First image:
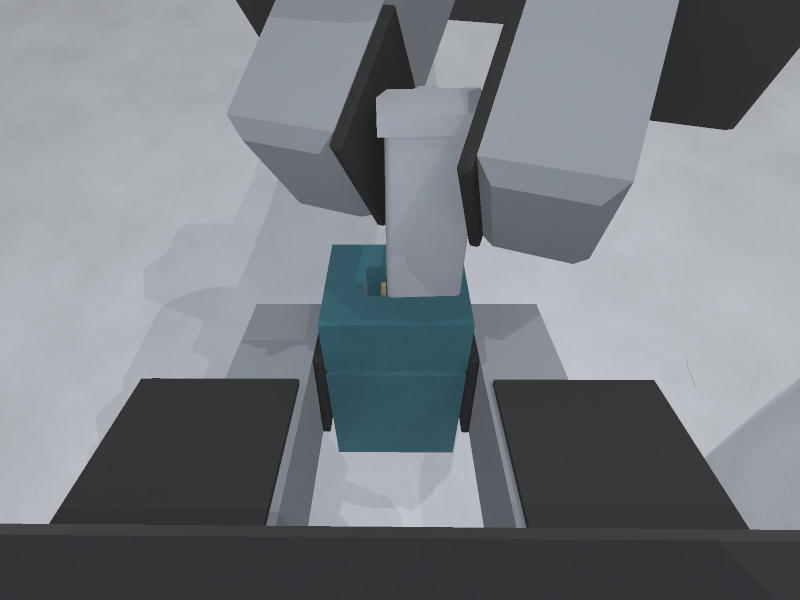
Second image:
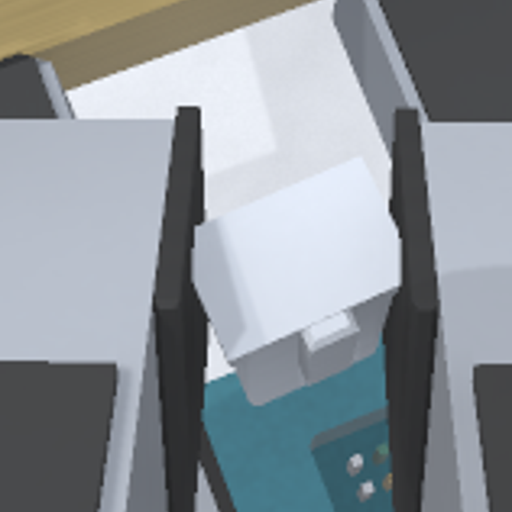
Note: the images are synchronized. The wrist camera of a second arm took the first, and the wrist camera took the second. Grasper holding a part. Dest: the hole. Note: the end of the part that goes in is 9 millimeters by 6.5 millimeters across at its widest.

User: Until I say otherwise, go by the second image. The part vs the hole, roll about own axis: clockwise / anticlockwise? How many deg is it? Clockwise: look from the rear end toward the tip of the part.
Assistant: 2.6° anticlockwise
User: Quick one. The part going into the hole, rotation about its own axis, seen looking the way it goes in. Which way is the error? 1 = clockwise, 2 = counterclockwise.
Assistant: 2
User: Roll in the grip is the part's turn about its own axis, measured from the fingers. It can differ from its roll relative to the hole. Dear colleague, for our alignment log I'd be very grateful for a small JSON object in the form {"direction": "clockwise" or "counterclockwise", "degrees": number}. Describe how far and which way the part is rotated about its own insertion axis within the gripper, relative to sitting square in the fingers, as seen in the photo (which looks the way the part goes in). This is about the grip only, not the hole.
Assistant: {"direction": "counterclockwise", "degrees": 24.8}
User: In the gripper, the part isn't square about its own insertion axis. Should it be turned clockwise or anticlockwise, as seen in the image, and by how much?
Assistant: clockwise, 24.8°
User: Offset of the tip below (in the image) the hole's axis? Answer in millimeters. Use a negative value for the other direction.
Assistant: -7
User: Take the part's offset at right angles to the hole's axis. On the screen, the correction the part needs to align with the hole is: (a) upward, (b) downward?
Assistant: (b) downward
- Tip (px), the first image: [421, 281]
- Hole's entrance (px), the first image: [396, 280]
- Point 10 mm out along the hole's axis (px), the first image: [396, 226]
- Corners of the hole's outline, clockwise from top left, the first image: [366, 266], [425, 266], [428, 296], [363, 296]
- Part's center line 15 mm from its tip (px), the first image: [427, 172]
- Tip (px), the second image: [295, 335]
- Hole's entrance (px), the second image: [390, 461]
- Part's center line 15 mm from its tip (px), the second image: [296, 286]
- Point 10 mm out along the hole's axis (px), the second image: [400, 445]
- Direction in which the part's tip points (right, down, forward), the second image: [-0.01, 0.33, 0.94]
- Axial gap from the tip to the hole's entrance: 8 mm
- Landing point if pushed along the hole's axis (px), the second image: [295, 354]
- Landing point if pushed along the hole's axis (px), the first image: [419, 323]
